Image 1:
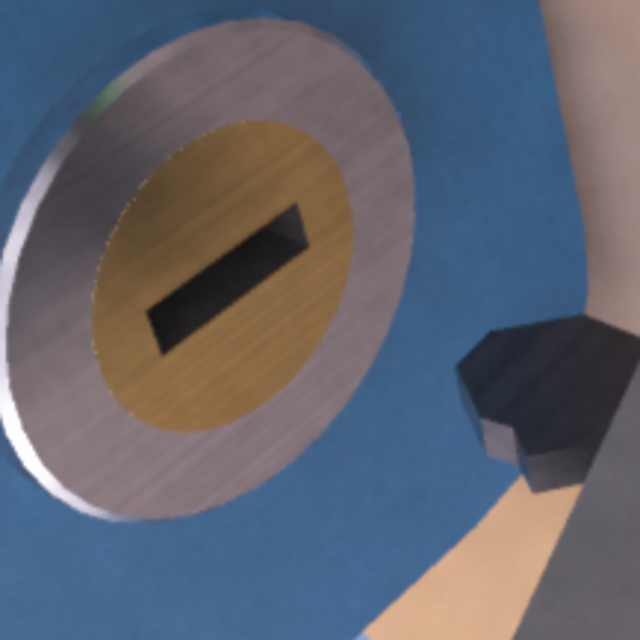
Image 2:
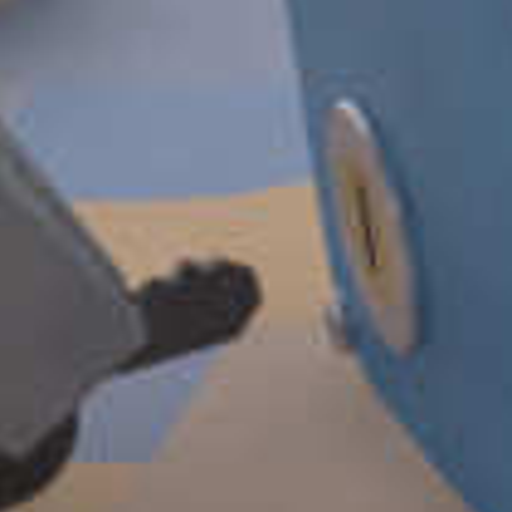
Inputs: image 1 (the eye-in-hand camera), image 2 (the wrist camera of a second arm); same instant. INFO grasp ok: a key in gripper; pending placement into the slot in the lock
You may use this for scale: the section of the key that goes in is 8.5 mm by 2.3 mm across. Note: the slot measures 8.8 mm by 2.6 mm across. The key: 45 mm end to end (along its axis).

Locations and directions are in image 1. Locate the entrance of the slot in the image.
(230, 277)

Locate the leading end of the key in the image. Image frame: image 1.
(475, 366)

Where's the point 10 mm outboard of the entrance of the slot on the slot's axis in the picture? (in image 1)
(391, 349)

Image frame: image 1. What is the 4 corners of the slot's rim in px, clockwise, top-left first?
(144, 310), (295, 201), (309, 246), (161, 357)

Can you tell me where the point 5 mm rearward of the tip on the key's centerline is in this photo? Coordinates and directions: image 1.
(567, 405)

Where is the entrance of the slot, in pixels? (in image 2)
(368, 229)

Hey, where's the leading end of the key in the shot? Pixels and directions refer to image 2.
(257, 283)

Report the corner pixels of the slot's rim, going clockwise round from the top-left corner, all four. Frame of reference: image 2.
(356, 179), (365, 188), (379, 278), (370, 269)

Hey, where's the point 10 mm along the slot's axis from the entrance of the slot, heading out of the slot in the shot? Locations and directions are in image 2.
(261, 256)

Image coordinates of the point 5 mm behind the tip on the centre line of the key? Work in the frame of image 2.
(204, 299)

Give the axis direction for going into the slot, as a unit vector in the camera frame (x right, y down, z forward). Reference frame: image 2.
[0.90, -0.24, 0.36]

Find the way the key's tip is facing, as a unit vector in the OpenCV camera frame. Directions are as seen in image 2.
[0.93, -0.28, 0.25]

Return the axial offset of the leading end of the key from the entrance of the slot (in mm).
9.8

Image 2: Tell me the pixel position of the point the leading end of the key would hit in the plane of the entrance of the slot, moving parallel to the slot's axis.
(360, 256)

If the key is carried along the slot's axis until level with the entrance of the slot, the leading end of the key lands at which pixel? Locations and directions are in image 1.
(321, 298)

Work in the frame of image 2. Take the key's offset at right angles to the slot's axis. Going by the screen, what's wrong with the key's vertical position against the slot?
It's low

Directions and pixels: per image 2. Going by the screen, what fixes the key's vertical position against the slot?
Bring it higher

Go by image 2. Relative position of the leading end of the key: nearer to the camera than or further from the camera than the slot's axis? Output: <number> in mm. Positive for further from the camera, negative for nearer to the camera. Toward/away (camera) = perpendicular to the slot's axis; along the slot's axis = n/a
5.6

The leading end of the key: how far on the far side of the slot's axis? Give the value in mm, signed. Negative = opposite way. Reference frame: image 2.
5.6

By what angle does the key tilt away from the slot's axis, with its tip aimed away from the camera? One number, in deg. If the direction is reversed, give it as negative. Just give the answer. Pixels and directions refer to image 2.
-6

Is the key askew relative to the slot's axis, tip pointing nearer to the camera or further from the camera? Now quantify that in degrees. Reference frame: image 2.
6° nearer
